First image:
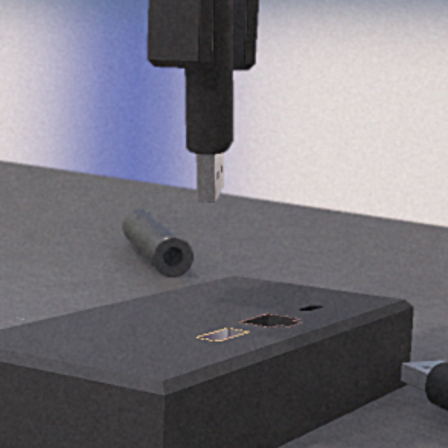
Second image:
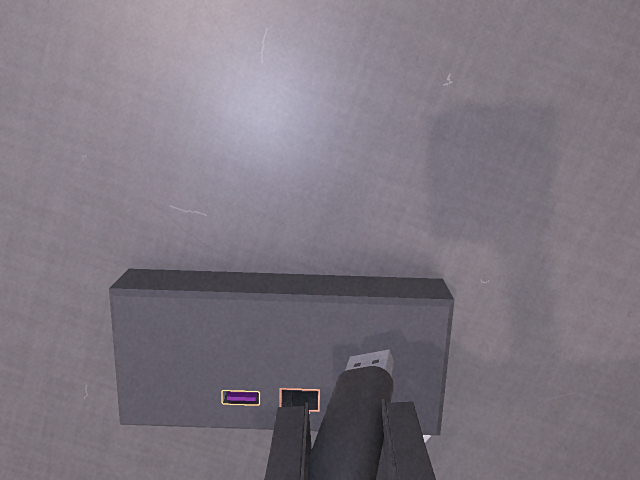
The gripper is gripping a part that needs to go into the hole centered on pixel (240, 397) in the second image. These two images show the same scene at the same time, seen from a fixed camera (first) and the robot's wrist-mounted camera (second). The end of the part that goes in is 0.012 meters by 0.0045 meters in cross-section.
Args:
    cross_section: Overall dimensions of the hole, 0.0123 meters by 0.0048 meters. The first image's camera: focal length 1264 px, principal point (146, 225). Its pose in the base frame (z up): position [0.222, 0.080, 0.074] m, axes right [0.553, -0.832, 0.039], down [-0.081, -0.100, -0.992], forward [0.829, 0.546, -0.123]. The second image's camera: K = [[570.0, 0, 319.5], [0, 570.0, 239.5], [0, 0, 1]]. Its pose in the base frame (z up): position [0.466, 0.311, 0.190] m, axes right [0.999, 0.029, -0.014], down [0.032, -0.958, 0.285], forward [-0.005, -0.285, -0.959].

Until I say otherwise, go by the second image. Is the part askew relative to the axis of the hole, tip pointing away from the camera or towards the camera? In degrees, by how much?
towards, 5°
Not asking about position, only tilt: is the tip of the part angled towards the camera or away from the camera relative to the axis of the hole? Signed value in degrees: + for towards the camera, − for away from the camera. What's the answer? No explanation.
5
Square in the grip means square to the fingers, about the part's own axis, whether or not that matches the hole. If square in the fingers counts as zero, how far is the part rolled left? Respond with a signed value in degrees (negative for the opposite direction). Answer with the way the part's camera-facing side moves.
16
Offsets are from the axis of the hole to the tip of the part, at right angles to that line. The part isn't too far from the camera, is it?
No, it isn't.
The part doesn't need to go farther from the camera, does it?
Yes, it does.
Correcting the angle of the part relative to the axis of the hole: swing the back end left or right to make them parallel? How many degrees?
right, 12°
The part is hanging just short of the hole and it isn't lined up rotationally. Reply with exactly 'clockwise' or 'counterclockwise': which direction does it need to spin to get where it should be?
clockwise
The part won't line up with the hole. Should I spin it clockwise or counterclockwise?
Spin it 21° clockwise.
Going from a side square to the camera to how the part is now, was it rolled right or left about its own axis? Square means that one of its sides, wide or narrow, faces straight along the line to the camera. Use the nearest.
left
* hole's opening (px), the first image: (223, 334)
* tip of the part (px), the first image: (210, 194)
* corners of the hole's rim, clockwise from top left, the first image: (197, 337), (228, 328), (248, 331), (218, 341)
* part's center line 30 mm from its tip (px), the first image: (209, 71)
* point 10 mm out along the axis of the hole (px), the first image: (225, 285)
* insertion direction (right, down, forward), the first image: [-0.04, 0.99, 0.12]
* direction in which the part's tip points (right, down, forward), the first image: [0.03, 0.94, 0.33]
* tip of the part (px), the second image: (371, 359)
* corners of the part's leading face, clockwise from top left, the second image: (349, 356), (389, 348), (394, 362), (354, 369)
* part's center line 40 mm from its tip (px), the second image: (345, 455)
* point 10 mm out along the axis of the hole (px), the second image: (236, 414)
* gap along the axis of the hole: 23.5 mm
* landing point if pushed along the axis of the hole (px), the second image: (366, 324)
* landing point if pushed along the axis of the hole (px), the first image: (206, 291)
